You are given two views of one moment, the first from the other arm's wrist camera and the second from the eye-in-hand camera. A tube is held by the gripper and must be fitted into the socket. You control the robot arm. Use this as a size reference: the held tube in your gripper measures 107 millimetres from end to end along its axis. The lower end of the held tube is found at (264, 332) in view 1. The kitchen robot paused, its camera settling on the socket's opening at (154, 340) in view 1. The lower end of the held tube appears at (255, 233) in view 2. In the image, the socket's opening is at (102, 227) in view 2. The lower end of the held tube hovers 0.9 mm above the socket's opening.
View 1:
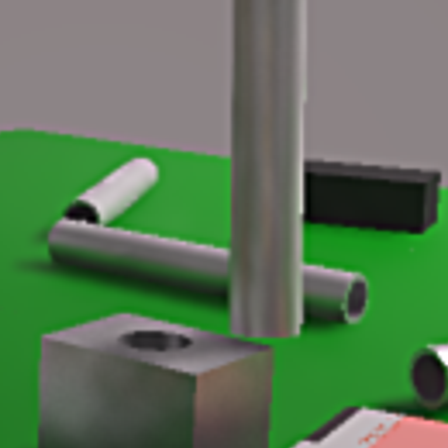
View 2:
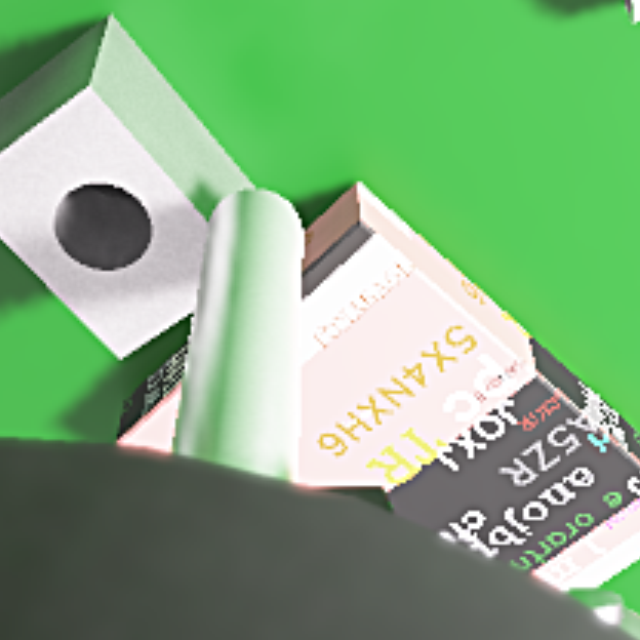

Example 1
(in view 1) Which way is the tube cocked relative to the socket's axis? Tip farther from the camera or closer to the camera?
closer

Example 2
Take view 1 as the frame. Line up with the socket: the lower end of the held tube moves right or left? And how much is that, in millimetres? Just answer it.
left, 21 mm

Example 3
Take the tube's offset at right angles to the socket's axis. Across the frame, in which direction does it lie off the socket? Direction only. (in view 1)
right

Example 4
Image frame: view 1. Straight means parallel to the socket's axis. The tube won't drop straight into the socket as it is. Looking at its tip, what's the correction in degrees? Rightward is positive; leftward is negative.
-2°

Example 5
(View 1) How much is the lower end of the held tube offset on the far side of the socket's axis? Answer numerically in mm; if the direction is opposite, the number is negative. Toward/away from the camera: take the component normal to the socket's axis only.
+7

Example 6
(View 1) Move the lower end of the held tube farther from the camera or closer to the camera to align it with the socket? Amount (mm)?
closer, 7 mm
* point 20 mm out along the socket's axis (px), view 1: (159, 239)
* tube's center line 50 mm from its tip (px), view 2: (240, 401)
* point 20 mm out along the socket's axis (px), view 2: (86, 299)
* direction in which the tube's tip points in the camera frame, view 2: [0.00, -0.55, 0.84]
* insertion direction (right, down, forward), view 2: [-0.01, -0.64, 0.77]
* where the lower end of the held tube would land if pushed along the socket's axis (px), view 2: (255, 230)
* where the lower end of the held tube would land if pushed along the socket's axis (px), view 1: (264, 336)

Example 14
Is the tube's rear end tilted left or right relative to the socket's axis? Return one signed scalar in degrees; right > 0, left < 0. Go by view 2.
-1

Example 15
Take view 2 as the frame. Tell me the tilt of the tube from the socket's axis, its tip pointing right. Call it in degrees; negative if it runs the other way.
+1
